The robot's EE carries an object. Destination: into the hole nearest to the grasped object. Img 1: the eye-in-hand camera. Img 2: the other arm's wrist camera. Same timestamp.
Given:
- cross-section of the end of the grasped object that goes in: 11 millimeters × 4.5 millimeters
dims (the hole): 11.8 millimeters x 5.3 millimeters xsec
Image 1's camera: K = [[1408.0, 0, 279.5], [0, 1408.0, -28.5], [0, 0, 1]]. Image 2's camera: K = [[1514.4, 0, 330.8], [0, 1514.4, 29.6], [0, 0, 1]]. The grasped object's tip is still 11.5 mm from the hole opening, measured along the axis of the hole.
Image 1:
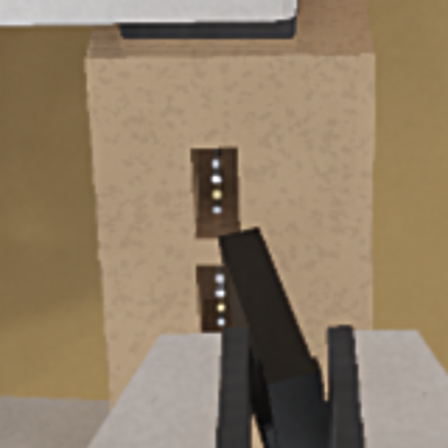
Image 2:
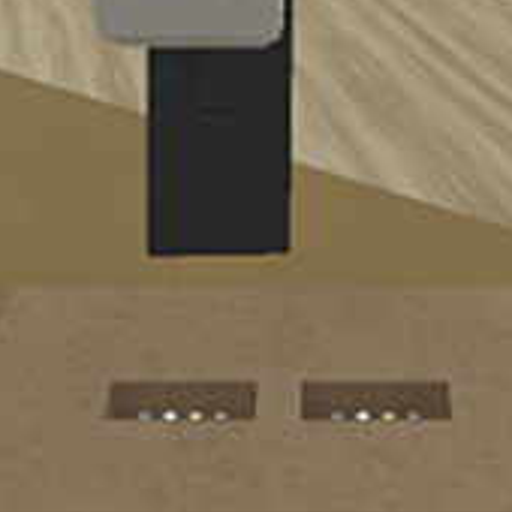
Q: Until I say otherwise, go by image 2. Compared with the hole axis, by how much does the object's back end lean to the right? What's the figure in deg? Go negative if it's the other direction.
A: 2
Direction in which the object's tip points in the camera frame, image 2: [-0.02, 0.99, 0.13]
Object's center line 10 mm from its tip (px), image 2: (218, 123)
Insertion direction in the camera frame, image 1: [-0.01, -0.37, 0.93]
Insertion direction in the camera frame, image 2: [0.00, 0.94, 0.35]
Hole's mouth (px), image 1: (215, 193)
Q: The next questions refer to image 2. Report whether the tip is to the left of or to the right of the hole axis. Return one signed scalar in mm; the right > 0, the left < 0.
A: 3.2
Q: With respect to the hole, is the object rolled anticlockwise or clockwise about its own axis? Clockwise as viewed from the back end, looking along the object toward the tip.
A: Anticlockwise
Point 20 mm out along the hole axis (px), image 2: (172, 169)
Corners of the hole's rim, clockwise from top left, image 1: (190, 148), (237, 147), (240, 238), (194, 239)
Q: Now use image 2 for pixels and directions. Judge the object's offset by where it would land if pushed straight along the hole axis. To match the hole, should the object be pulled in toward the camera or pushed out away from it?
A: Pulled in
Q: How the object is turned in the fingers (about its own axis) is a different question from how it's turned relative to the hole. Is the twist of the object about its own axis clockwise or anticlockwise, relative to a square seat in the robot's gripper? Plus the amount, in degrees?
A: Anticlockwise, 7 deg
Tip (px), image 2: (217, 249)
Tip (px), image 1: (245, 273)
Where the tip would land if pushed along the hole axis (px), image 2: (221, 376)
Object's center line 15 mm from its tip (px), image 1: (277, 360)
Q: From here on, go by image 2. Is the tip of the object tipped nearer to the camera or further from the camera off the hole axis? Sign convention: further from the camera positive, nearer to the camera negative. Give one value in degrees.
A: -13
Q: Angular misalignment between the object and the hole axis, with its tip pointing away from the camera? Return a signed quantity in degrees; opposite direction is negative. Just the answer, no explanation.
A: -13
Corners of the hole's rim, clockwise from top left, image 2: (111, 381), (258, 381), (255, 420), (102, 420)
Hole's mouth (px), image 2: (181, 400)
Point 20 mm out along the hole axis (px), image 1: (208, 297)
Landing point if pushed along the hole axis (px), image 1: (246, 215)
